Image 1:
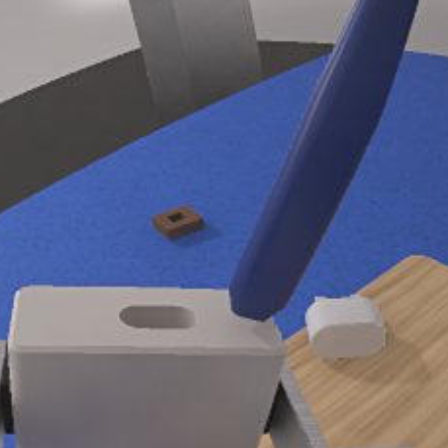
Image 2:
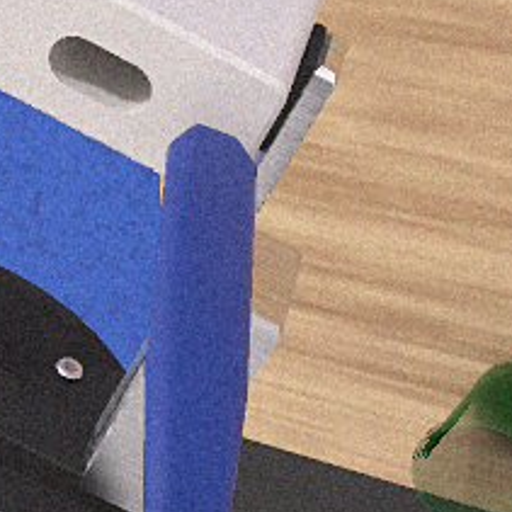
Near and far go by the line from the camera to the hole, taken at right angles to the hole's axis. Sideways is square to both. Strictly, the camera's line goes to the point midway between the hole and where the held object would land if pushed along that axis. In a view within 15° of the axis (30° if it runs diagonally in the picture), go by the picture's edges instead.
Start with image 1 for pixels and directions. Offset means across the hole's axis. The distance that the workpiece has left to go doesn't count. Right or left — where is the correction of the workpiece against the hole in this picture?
Left
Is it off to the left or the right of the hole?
right
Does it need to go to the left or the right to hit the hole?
left
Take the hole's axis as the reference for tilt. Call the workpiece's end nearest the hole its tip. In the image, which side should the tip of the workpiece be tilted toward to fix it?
Right
